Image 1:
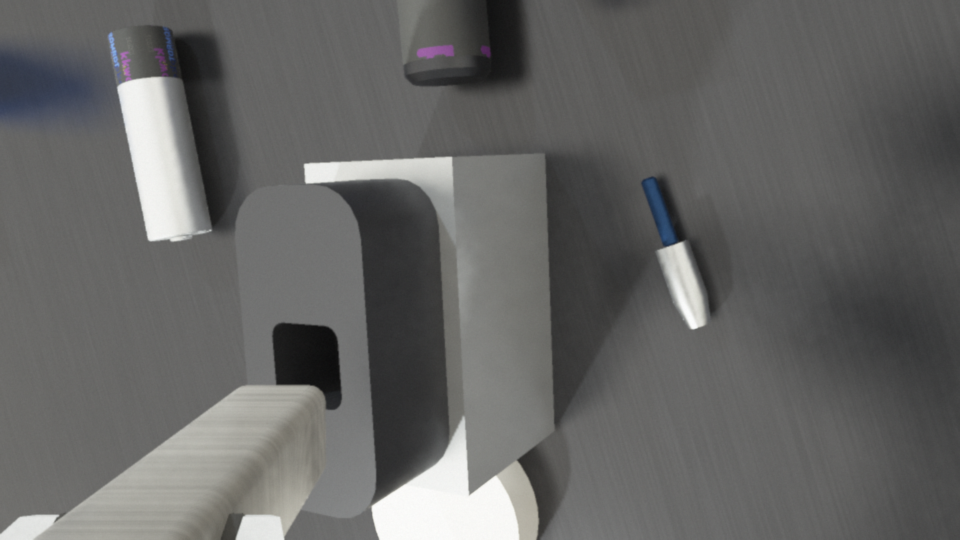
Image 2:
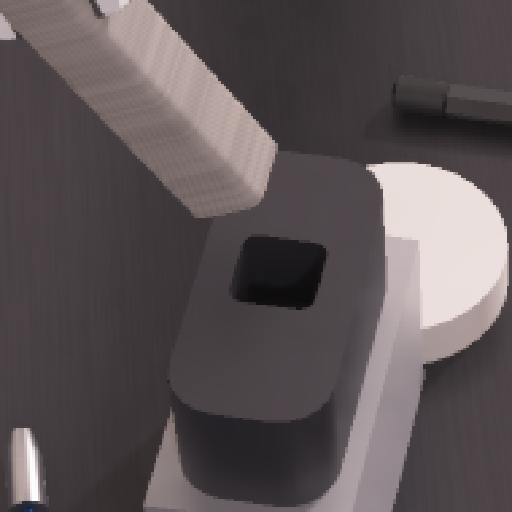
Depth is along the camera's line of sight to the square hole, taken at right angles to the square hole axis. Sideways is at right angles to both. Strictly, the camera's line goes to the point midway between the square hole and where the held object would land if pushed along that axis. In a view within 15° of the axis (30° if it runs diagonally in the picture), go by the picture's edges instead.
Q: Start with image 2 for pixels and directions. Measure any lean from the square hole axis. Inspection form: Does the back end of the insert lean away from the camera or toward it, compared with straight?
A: The back end leans 5.2° away from the camera.
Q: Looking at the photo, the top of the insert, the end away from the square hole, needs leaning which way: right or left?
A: right
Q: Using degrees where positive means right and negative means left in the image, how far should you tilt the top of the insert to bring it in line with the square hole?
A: 29.0°
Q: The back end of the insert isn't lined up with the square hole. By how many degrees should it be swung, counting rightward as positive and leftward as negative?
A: +29.0°
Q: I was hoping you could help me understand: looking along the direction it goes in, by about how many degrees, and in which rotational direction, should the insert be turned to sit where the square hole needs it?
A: 1.7° counterclockwise
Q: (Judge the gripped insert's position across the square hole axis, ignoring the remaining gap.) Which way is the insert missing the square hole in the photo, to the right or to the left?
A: It's missing it to the left.
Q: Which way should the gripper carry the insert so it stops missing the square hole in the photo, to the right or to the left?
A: It should carry it to the right.
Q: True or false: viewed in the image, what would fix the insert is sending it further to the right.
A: True
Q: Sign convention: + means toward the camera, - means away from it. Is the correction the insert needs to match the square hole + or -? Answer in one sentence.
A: The correction is +.
